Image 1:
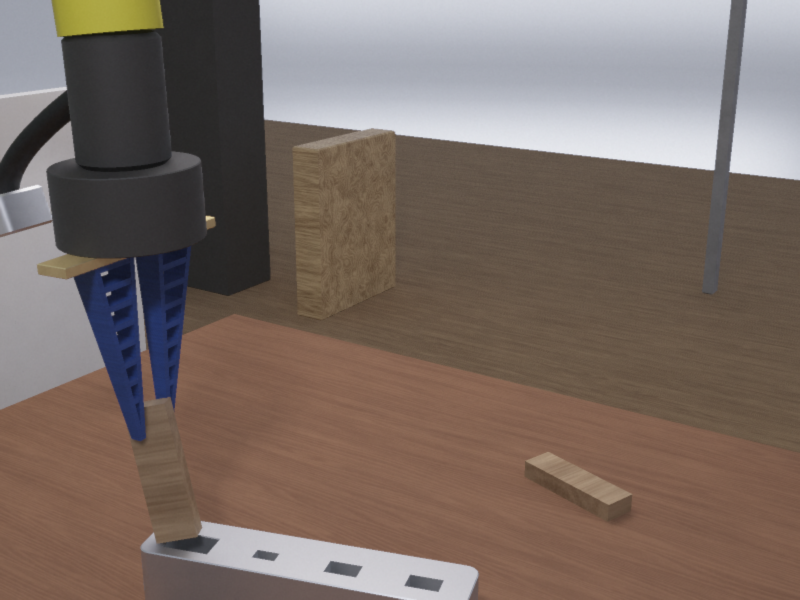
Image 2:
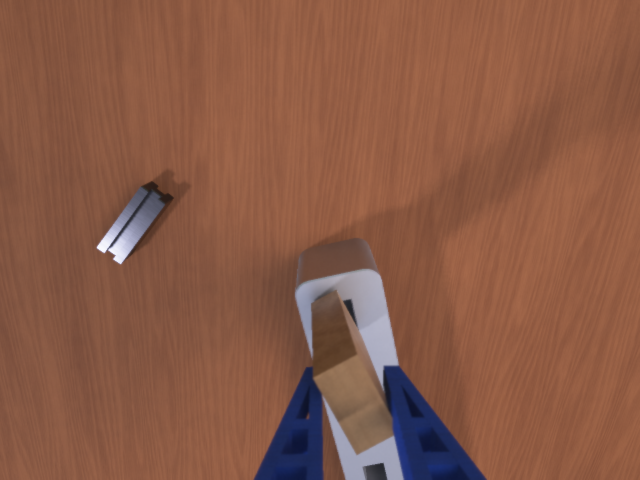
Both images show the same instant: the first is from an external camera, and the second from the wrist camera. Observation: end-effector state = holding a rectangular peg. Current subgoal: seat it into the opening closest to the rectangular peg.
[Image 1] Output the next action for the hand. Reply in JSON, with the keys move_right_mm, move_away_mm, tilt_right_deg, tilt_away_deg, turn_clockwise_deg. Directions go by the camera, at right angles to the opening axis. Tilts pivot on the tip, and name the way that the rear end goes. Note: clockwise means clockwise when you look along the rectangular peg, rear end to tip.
{"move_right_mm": 6.7, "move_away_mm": -3.7, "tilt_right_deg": 9, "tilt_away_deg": -10, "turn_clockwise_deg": 15}
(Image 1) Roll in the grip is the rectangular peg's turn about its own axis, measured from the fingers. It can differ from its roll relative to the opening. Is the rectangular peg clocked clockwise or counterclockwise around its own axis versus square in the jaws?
Counterclockwise
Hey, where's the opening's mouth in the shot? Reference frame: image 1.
(191, 542)
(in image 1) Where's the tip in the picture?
(179, 535)
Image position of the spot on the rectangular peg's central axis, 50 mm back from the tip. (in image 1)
(160, 458)
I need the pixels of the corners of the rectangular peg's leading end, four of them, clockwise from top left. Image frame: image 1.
(162, 534), (202, 527), (197, 537), (156, 543)
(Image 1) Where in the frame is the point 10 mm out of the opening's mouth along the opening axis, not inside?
(190, 527)
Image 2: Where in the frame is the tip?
(336, 319)
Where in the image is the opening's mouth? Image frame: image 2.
(339, 329)
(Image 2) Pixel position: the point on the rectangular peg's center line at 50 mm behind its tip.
(345, 358)
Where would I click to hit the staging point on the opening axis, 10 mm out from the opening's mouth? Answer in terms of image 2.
(340, 340)
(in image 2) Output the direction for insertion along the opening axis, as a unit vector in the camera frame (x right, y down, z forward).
[-0.01, -0.32, 0.95]
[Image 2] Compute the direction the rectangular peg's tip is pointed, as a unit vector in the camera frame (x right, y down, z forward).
[-0.03, -0.09, 1.00]
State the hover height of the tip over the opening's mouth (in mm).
3.4 mm
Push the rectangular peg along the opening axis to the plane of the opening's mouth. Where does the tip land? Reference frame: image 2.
(336, 315)
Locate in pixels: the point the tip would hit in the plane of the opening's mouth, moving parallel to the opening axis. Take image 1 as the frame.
(180, 540)
